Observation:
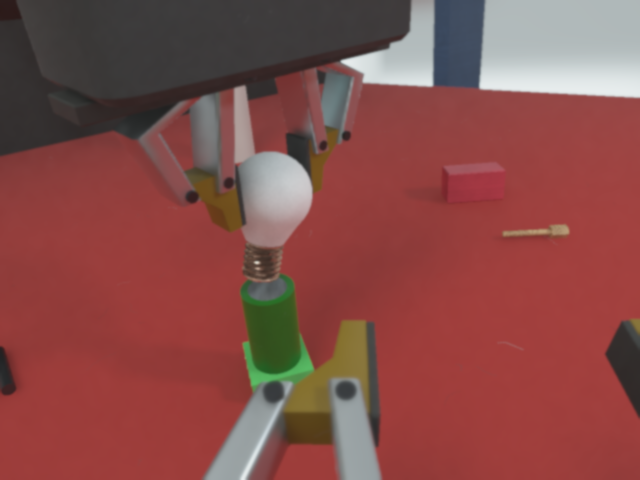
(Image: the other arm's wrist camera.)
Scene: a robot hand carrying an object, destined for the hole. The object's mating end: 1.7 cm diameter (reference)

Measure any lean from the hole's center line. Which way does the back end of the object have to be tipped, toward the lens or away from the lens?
Toward the lens
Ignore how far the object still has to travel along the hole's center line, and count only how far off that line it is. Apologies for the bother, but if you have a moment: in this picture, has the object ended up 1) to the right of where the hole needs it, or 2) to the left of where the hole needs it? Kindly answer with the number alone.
2
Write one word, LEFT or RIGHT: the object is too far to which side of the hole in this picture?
LEFT
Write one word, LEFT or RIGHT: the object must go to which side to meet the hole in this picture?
RIGHT
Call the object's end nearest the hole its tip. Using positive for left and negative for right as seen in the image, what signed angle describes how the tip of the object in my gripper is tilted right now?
14°
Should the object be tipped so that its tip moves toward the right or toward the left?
Its tip should move toward the right.
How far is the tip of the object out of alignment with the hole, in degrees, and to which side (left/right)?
14 degrees, left
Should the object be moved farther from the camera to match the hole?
No
